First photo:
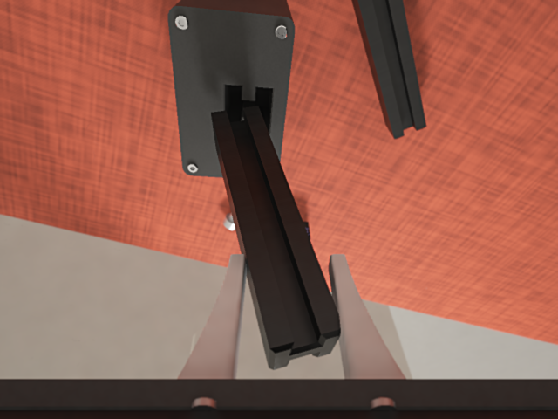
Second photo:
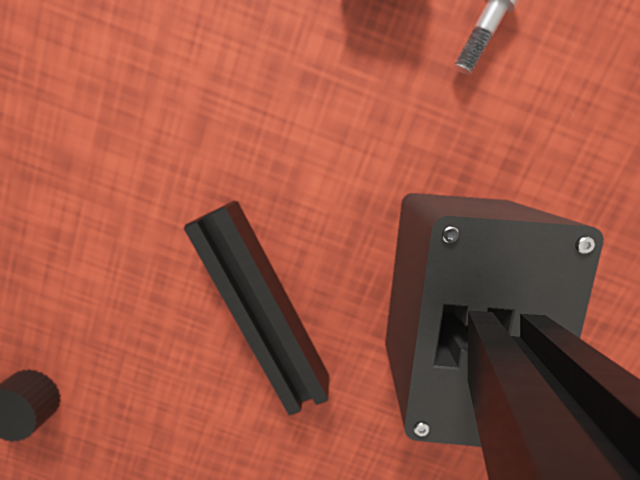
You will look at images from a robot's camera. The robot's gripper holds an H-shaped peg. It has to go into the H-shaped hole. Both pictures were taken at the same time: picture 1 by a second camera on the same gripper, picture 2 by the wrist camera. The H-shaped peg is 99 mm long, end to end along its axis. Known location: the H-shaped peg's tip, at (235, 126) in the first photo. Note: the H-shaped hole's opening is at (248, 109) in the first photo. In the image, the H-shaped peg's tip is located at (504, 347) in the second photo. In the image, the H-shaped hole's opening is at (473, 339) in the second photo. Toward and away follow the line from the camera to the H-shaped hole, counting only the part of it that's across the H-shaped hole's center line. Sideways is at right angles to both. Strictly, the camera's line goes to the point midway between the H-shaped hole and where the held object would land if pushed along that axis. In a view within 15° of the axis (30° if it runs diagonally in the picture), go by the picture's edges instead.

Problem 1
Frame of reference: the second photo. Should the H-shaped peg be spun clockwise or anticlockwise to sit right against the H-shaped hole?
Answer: clockwise
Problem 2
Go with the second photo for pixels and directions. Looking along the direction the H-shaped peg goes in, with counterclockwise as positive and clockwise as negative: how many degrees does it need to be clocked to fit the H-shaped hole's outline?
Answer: -5.4°
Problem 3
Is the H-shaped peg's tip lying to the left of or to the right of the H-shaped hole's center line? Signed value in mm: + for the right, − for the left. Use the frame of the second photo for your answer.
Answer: 6.0
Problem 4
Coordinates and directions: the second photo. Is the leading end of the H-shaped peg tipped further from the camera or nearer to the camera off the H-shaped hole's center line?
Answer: Further
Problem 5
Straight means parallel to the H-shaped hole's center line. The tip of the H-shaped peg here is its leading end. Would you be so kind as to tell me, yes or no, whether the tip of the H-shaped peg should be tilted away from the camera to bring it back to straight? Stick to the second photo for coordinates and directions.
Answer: No
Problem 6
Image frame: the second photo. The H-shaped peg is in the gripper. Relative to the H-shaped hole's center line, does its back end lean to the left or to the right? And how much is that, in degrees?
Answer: Left, 2.9 degrees
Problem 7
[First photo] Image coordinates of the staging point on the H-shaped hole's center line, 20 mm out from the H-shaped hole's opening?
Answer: (246, 129)
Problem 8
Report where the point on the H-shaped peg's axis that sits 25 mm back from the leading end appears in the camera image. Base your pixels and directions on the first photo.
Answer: (247, 166)
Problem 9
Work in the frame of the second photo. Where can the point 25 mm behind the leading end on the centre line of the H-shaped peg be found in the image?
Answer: (522, 375)
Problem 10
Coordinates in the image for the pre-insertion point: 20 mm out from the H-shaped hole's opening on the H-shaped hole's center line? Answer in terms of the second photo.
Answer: (497, 374)
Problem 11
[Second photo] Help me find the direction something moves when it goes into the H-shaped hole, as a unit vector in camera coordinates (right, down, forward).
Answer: [0.05, -0.23, 0.97]
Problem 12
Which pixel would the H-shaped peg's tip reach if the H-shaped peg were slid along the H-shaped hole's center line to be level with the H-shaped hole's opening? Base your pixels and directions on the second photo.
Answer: (490, 330)
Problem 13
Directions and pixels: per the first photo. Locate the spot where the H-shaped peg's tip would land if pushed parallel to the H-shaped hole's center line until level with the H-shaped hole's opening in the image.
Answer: (237, 116)
